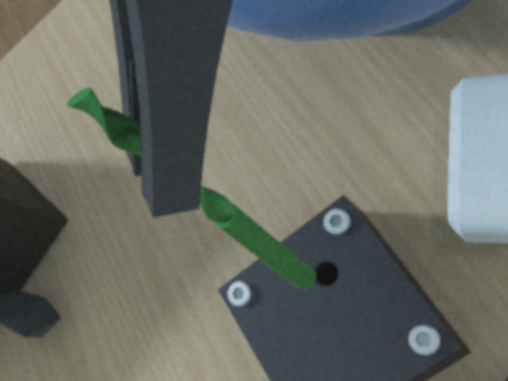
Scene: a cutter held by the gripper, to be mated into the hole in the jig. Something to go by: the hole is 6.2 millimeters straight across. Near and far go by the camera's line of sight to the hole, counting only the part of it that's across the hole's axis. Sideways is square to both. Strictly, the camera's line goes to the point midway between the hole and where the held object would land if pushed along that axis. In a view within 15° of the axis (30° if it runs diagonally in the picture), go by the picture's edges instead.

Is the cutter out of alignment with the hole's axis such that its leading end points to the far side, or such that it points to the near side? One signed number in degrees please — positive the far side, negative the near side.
-15
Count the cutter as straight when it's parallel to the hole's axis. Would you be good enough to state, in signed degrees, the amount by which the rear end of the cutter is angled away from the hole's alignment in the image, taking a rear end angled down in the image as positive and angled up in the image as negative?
-9°
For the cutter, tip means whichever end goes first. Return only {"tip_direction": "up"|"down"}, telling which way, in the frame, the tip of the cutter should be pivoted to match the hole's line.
{"tip_direction": "up"}
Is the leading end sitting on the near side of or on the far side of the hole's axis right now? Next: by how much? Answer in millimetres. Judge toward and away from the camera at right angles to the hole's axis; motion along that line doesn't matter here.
7.4 mm to the near side
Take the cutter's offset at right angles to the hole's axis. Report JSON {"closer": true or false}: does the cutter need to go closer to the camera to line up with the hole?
{"closer": false}
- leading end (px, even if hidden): [306, 279]
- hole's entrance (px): [325, 273]
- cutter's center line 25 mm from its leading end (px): [244, 230]
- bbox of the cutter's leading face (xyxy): [297, 271, 314, 288]
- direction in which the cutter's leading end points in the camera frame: [0.62, 0.47, 0.63]
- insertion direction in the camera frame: [0.52, 0.25, 0.81]
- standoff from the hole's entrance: 30.2 mm
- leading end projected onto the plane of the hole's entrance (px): [346, 297]
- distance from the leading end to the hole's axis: 8.2 mm
